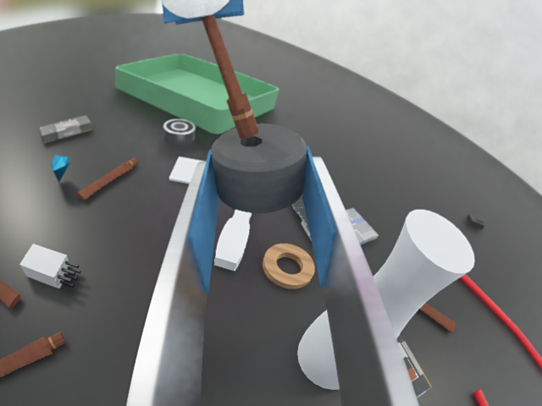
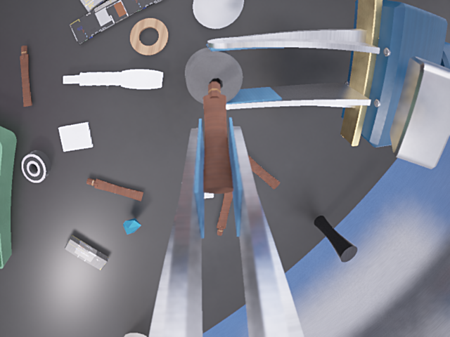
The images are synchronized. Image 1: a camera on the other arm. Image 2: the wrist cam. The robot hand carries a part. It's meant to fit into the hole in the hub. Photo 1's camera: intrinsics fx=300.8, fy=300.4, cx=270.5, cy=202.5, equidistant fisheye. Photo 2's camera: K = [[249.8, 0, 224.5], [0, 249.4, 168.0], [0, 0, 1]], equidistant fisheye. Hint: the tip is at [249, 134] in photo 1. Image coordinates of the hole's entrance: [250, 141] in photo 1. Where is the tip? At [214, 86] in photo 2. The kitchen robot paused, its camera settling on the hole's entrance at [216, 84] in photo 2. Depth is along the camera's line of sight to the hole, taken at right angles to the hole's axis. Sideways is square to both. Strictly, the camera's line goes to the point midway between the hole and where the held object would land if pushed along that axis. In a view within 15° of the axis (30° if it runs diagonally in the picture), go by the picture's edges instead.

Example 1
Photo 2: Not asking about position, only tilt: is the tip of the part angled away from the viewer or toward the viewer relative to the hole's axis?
toward

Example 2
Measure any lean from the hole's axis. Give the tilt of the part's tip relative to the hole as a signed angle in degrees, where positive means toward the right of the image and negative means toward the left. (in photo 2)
+13°

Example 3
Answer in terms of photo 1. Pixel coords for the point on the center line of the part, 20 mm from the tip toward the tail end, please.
[227, 71]

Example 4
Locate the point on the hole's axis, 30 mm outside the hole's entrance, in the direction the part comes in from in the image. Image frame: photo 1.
[246, 39]

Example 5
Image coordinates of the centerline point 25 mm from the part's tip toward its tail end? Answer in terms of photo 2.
[215, 120]

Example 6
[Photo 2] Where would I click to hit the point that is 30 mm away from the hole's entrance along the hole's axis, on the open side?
[227, 107]

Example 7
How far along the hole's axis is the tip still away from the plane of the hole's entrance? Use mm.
1.7 mm

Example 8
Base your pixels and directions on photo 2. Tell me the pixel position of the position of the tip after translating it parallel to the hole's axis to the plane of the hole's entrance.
[213, 85]

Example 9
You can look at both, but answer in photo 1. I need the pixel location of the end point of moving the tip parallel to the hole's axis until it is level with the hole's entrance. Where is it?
[249, 139]

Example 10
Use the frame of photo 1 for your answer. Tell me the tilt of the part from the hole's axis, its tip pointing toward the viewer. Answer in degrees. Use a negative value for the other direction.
9

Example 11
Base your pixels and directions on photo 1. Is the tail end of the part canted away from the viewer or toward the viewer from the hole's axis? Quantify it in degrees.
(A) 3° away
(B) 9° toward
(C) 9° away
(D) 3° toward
C
